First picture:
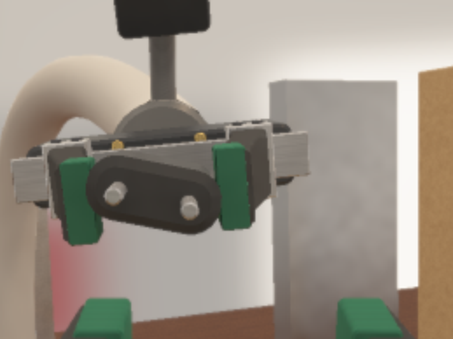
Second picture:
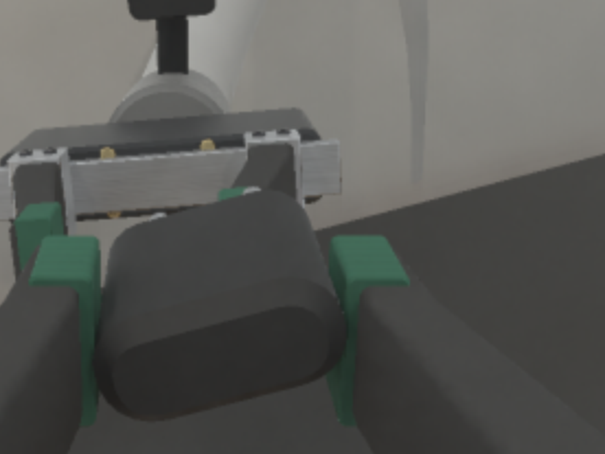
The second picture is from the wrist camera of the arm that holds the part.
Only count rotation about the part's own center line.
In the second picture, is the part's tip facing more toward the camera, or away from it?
away

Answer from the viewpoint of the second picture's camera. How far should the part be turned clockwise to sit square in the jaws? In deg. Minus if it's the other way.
17
